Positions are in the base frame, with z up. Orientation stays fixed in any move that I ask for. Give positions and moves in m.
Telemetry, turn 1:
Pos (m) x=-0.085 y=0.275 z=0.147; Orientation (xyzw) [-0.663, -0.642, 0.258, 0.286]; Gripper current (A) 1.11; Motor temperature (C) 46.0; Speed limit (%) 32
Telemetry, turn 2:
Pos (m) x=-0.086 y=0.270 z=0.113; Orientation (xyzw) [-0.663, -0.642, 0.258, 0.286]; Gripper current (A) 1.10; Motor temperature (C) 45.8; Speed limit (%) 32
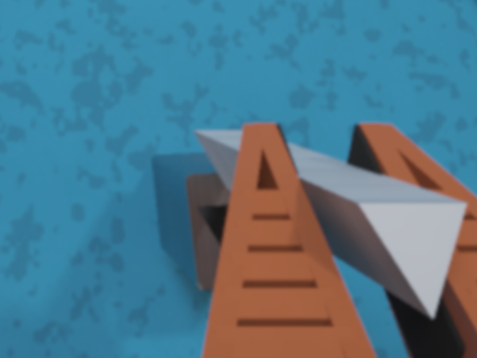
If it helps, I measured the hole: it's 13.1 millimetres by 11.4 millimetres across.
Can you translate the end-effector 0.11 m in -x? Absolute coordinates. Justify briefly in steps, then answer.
Now at x=-0.086 y=0.270 z=0.113
Move by x=-0.110 y=0.000 z=0.000
x: -0.086 - 0.110 = -0.196
y: 0.270 + 0.000 = 0.270
z: 0.113 + 0.000 = 0.113
Answer: x=-0.196 y=0.270 z=0.113
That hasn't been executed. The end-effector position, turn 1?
x=-0.085 y=0.275 z=0.147
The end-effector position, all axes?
x=-0.086 y=0.270 z=0.113
